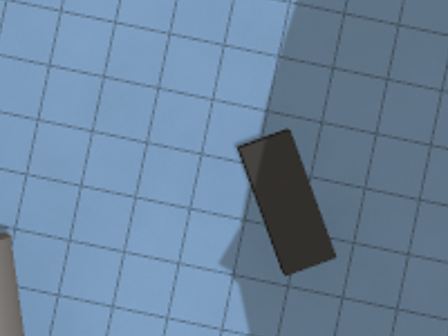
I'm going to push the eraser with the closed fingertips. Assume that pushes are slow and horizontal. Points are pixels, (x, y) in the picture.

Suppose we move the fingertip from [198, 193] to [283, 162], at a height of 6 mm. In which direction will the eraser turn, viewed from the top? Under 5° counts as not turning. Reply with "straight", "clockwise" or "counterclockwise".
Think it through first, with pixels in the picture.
In the picture, it goes mostly right.
The center of mass is at [286, 201].
The push's line passes above the center of mass.
Pushing right, above the center of mass, turns it clockwise.
Answer: clockwise
